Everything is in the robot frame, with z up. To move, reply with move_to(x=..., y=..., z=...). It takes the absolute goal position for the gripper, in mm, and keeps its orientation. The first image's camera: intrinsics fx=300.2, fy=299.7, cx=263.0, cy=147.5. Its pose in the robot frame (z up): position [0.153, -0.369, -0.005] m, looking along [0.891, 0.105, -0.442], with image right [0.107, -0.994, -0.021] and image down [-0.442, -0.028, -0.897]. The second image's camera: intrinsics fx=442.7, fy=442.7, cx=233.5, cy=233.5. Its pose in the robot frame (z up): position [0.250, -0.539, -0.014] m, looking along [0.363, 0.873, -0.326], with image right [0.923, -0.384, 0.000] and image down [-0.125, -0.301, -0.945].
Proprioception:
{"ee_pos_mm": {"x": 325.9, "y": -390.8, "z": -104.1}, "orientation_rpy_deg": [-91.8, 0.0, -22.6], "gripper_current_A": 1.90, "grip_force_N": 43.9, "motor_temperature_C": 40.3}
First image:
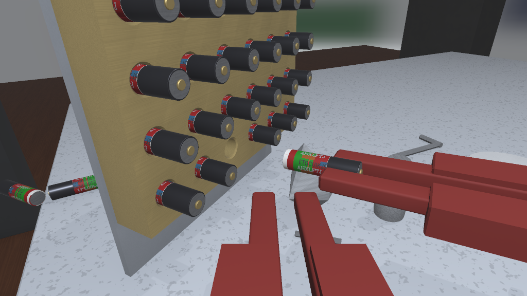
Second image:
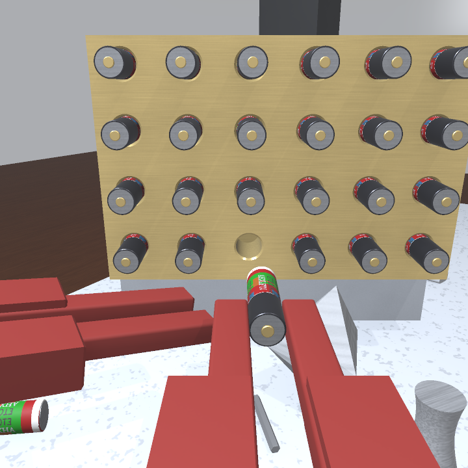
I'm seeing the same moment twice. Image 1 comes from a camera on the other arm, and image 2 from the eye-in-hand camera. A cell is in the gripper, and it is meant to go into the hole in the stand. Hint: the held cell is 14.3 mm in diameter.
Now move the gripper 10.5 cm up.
move_to(x=325.9, y=-390.8, z=0.9)
